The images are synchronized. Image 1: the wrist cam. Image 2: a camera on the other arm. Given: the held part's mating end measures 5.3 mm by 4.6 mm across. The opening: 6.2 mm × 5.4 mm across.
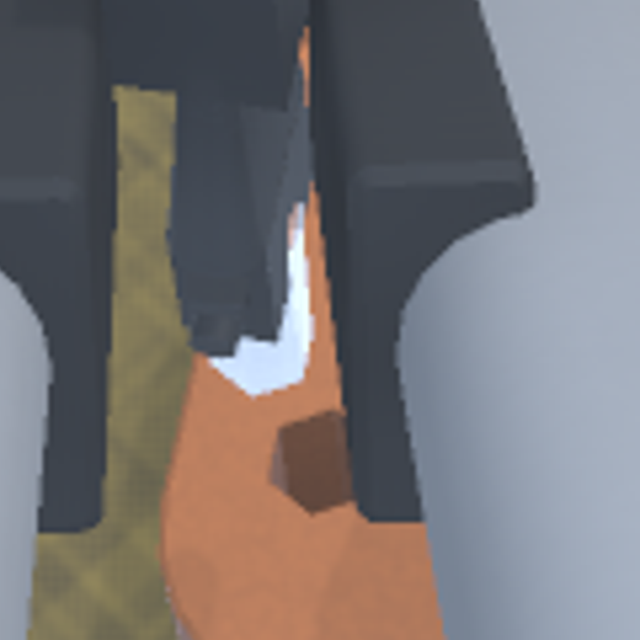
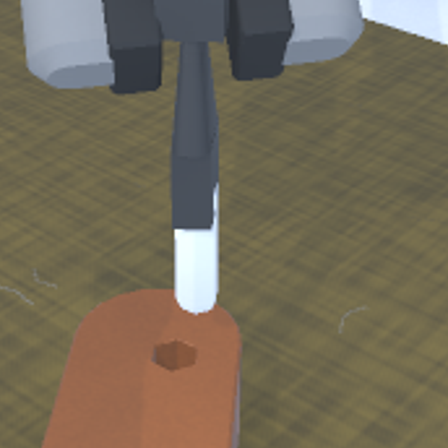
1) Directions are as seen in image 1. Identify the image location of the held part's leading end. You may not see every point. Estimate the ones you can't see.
(263, 359)
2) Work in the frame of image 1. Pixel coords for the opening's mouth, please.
(322, 460)
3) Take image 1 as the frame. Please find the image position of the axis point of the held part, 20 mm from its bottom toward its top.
(240, 184)
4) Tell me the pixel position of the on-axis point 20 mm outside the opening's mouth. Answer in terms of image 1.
(303, 288)
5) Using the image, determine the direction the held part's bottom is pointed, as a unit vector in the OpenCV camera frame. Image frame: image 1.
[0.13, 0.47, 0.87]
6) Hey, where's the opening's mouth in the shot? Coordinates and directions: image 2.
(174, 354)
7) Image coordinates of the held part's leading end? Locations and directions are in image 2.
(197, 304)
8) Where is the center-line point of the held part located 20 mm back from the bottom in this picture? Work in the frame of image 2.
(195, 155)
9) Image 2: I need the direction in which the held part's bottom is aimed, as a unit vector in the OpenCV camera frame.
[0.02, 0.90, 0.44]
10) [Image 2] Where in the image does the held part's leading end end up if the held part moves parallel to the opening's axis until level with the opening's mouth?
(196, 362)
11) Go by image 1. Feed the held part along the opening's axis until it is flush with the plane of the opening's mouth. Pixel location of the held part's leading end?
(274, 430)
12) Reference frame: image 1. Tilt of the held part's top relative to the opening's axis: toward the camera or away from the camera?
Toward
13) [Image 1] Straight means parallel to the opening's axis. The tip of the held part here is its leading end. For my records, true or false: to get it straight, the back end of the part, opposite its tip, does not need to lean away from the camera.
False
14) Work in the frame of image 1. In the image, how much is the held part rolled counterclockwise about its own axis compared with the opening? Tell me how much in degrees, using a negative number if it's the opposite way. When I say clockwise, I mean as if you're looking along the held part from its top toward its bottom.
-1
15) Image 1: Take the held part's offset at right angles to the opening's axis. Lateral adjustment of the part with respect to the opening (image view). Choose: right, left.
Right
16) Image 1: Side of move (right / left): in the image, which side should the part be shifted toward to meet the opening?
Right
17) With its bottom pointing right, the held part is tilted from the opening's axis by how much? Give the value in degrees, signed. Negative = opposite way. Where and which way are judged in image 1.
0
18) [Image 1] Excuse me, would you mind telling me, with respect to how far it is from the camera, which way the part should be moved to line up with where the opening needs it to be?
Nearer the camera
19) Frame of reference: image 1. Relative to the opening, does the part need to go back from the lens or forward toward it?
Forward toward the lens, 2.1 mm.
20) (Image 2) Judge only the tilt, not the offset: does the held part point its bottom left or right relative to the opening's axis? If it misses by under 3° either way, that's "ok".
ok
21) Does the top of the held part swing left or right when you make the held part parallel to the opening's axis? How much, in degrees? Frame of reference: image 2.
Right, 1°
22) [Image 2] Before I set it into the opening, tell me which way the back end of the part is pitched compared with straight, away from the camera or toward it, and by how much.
Away from the camera by 3°
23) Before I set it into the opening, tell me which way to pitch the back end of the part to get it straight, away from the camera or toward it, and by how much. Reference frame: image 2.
Toward the camera by 3°
